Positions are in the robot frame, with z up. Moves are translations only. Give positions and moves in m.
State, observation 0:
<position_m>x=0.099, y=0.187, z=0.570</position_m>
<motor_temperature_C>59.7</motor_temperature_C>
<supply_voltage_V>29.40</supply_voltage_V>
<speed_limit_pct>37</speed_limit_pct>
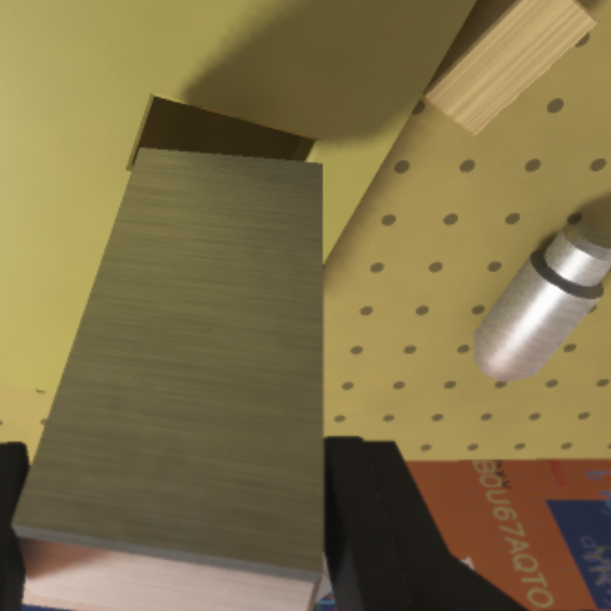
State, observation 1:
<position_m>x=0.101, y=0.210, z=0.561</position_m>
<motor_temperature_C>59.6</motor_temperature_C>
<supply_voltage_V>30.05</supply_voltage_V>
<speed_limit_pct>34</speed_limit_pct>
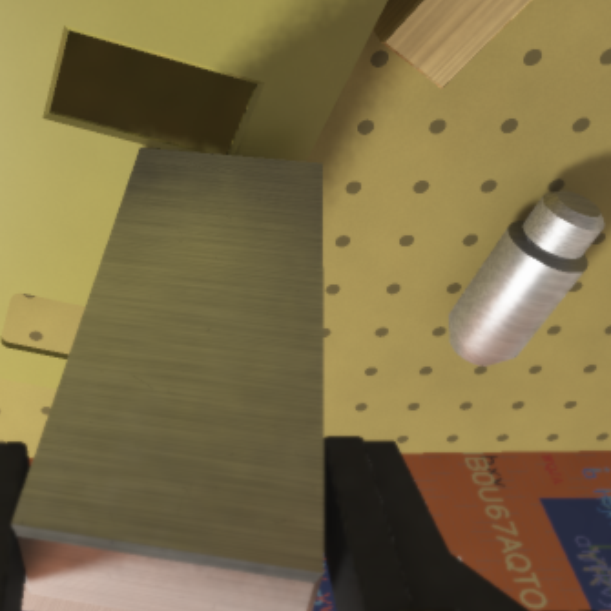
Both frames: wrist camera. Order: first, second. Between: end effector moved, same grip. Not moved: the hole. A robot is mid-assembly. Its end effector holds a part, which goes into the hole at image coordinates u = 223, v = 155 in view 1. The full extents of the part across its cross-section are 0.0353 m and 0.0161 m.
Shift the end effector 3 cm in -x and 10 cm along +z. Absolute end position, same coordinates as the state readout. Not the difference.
x=0.071, y=0.210, z=0.661
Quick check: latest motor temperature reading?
59.6 C
